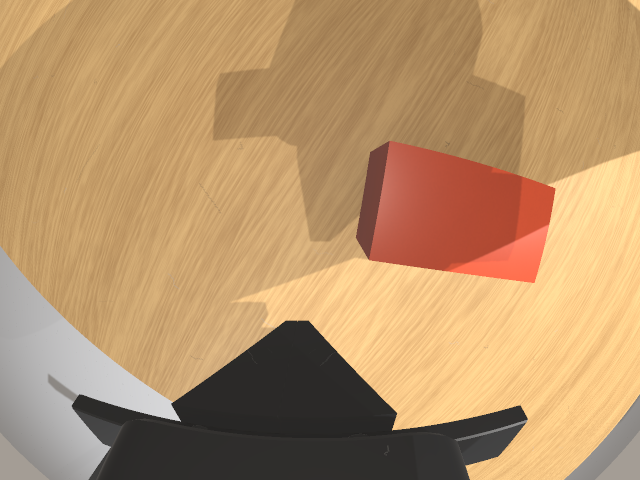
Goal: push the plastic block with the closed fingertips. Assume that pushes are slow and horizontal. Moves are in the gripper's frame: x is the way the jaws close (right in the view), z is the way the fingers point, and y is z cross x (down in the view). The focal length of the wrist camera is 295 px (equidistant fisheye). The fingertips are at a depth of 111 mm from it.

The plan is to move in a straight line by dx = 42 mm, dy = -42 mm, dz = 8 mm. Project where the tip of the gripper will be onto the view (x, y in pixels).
(412, 214)

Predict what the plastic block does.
It slides, and turns clockwise by about 25° (seen from above).

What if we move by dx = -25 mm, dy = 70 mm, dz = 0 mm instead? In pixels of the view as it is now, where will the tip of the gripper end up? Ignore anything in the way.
(260, 419)

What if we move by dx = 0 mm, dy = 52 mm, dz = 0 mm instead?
(304, 403)

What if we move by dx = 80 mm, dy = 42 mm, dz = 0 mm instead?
(462, 379)

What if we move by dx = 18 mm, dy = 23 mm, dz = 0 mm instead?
(343, 365)
